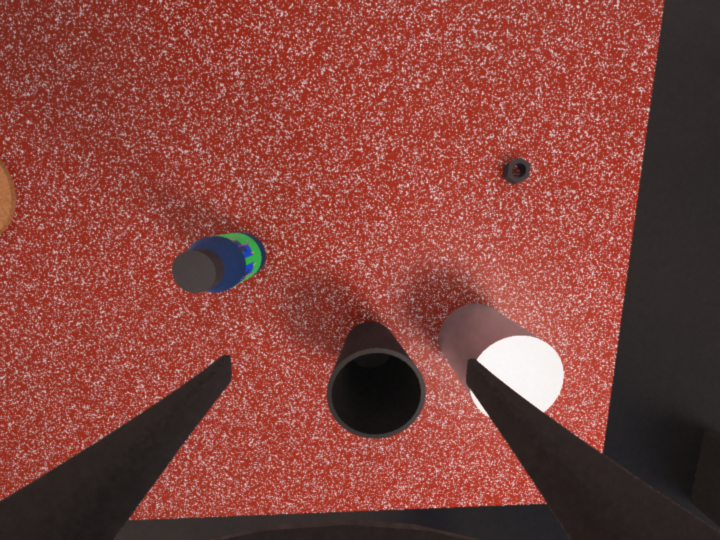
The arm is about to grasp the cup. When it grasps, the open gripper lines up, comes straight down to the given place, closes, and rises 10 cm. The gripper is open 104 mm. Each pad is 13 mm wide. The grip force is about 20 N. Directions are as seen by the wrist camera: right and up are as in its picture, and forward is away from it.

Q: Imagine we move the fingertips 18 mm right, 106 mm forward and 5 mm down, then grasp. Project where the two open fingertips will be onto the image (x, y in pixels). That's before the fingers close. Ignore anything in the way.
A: (311, 330) and (442, 332)

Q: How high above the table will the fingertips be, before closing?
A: 56 mm

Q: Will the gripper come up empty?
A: Yes
